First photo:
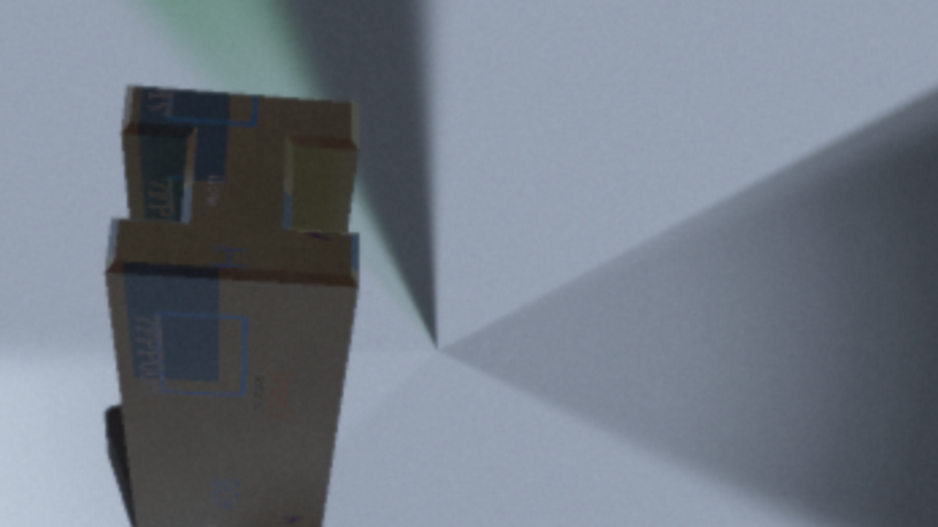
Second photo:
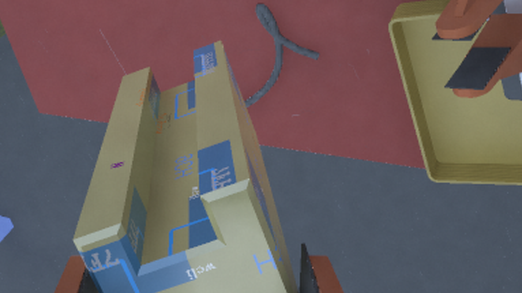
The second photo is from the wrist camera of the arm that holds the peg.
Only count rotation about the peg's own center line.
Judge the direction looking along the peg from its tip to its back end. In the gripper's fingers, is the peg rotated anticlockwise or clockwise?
clockwise
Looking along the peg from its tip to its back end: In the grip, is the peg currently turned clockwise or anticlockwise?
clockwise
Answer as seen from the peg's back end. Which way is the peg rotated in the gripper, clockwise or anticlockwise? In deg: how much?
anticlockwise, 21 deg
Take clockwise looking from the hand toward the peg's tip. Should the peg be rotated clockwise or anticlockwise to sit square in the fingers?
clockwise
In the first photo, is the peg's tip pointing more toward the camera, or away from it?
toward
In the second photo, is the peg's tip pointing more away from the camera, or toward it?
away
